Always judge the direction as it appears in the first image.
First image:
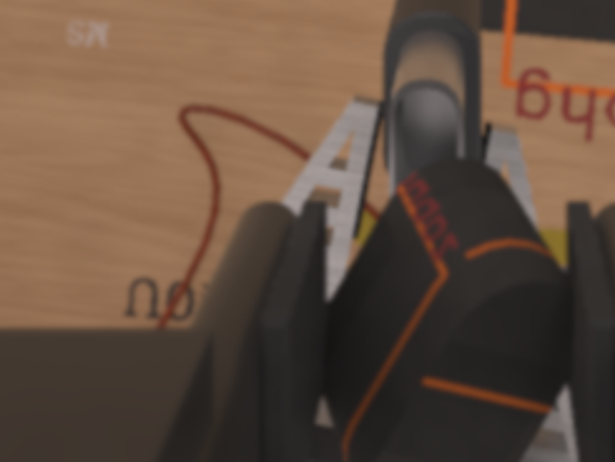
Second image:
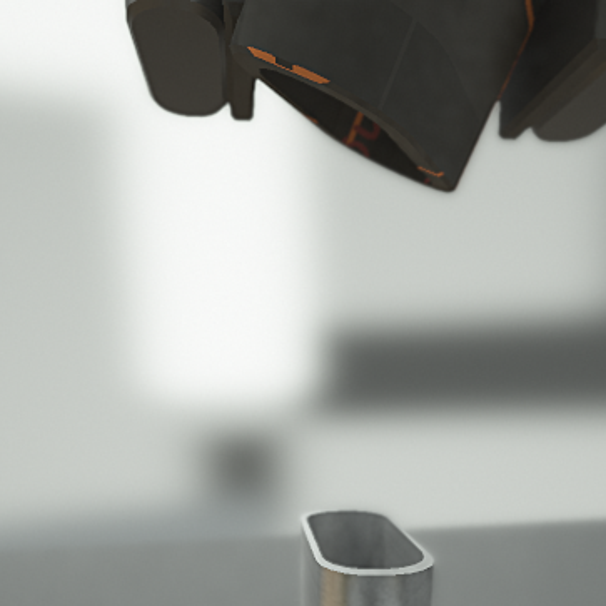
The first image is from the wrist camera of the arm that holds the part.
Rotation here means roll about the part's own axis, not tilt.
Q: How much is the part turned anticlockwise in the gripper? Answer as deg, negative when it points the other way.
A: -33
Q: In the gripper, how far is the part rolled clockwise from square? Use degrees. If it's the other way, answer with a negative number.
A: 33
